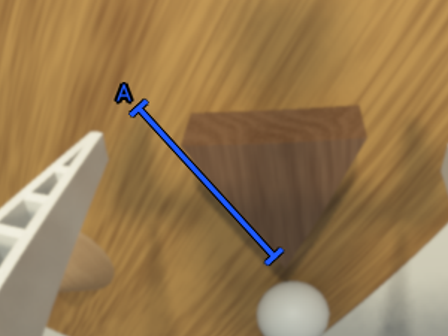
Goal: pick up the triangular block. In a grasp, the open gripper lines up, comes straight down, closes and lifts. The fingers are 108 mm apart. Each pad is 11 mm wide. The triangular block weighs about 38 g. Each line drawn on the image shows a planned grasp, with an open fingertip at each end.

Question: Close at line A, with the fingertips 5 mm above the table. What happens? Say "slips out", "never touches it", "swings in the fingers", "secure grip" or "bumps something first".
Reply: never touches it
